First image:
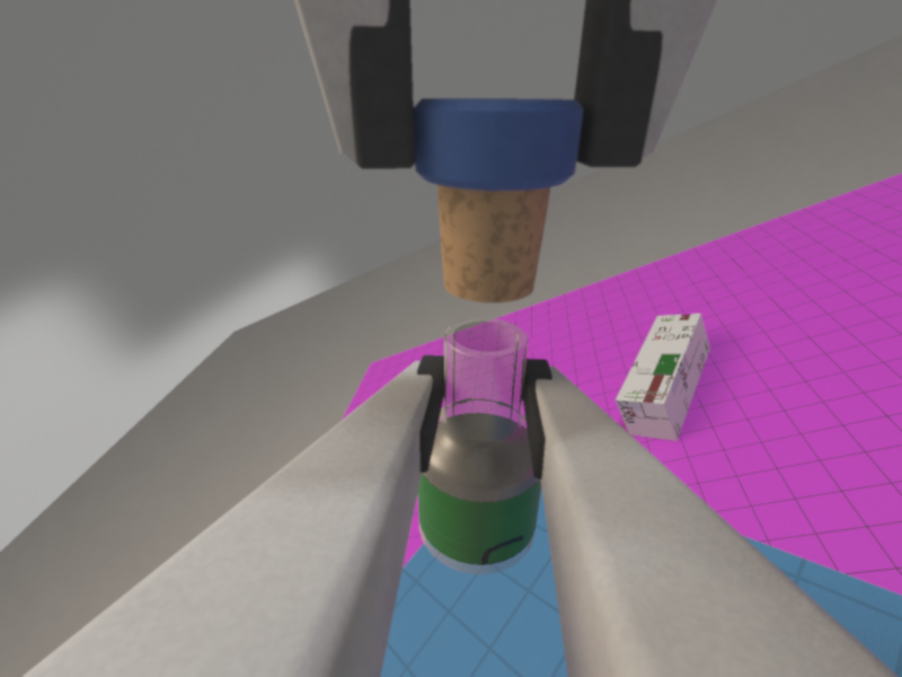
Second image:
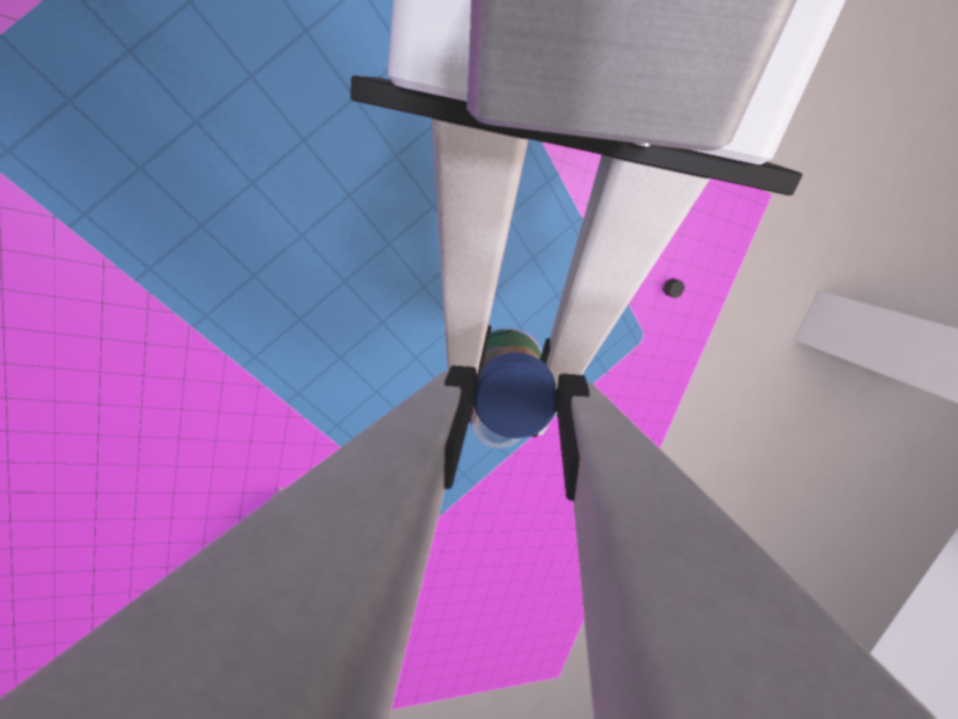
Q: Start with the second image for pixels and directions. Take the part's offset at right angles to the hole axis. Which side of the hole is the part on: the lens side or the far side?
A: the lens side

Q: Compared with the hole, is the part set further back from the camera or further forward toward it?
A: Further forward

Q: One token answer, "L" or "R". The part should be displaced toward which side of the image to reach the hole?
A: L

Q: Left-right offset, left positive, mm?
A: -4 mm
